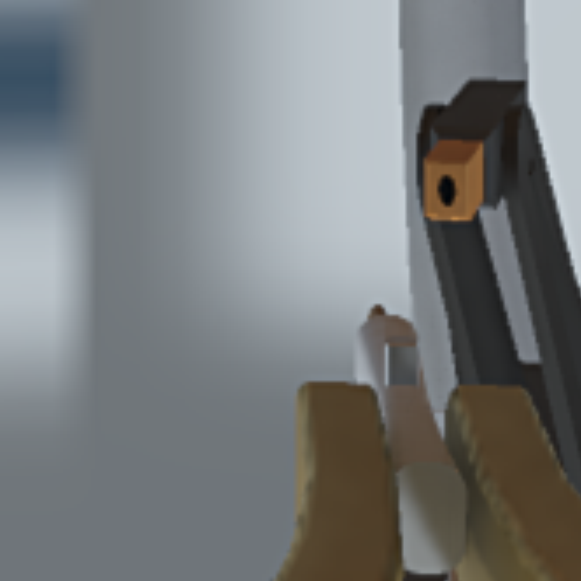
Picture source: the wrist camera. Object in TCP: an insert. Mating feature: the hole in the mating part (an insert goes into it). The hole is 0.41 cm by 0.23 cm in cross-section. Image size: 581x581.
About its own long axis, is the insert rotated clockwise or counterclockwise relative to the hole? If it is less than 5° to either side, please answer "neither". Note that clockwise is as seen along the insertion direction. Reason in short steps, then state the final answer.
Across its tip, its midline runs from [367, 322] to [388, 322]
Matched to the hole, that would run from [367, 322] to [388, 322]
So it's rolled about 0°
=> neither

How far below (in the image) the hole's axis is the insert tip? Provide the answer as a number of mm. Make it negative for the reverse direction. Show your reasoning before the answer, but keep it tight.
Tip at [377, 322], hole at [447, 190]
Gap along the axis ≈ 47.8 mm
Pushed straight in, it lands at [460, 195]
Its miss has a component of 3.9 px down in the image
Scale that way ≈ 8.05 px/mm
Offset = 3.9 / 8.05 = 0.5 mm
=> 0.5

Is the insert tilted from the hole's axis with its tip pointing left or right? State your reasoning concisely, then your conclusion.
Tip at [377, 322]
30 mm back along its center line: [411, 451]
If it were straight, that would be at [299, 443]
The difference has a component of 108.7 px right
At about 12.01 px/mm, that's 108.7 / 12.01 = 9.1 mm
Its rear end leans asin(9.1 / 30) = 18° that way, so its tip points left
=> Left

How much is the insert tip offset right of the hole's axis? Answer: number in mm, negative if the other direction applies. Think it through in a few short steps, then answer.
Tip at [377, 322], hole at [447, 190]
Gap along the axis ≈ 47.8 mm
Pushed straight in, it lands at [460, 195]
Its miss has a component of 13.1 px right
Scale that way ≈ 7.98 px/mm
Offset = 13.1 / 7.98 = 1.6 mm
=> 1.6
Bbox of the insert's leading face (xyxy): [367, 303, 388, 342]
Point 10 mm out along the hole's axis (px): [432, 212]
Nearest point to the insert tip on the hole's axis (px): [361, 315]
